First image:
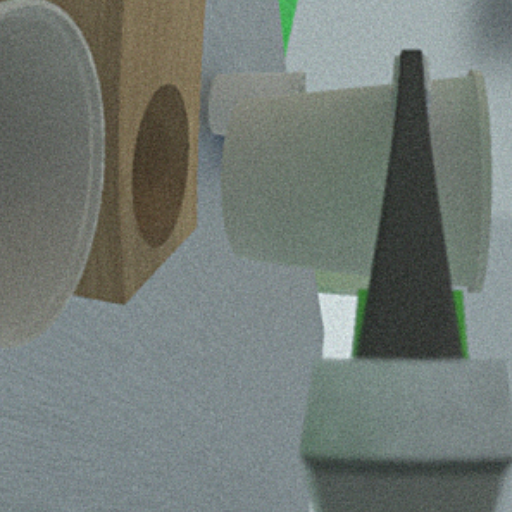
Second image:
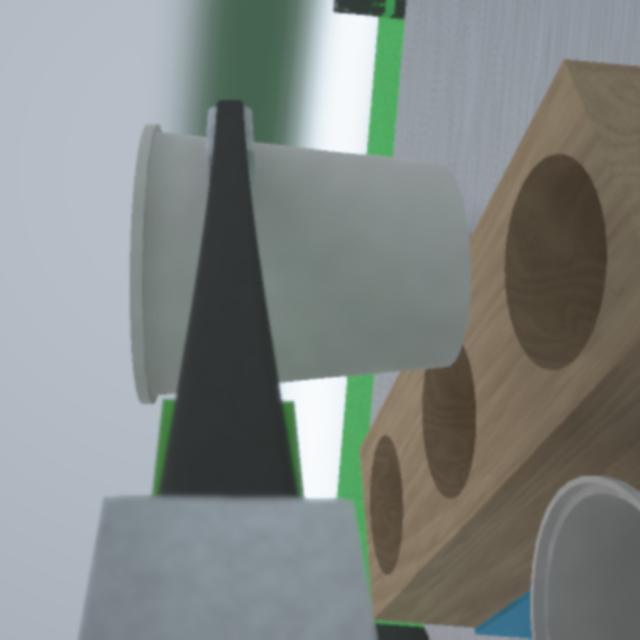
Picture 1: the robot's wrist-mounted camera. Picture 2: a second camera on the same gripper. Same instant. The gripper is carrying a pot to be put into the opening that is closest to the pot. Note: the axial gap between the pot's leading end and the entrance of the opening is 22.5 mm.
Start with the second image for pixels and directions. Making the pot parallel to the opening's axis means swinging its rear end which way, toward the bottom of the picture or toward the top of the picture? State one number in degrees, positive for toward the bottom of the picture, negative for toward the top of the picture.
-5
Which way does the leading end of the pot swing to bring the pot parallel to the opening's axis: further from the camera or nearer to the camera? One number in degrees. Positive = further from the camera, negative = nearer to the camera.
2
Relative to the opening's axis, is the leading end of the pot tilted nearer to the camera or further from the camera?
Nearer
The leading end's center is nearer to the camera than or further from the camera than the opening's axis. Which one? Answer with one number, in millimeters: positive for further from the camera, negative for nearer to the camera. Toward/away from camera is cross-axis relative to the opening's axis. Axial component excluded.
-2
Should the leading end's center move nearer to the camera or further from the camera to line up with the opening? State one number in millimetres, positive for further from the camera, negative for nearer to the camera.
2
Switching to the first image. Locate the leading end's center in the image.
(244, 178)
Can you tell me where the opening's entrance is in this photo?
(163, 165)
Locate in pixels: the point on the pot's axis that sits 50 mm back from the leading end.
(450, 181)
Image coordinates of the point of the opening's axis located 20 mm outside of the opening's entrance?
(238, 173)
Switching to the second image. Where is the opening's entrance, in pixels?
(548, 260)
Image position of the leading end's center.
(438, 262)
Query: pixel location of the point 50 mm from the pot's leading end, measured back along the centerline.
(181, 261)
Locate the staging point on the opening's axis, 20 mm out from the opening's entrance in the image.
(448, 251)
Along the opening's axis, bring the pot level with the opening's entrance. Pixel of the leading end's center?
(553, 272)
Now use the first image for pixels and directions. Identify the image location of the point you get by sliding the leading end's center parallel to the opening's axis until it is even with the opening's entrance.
(159, 169)
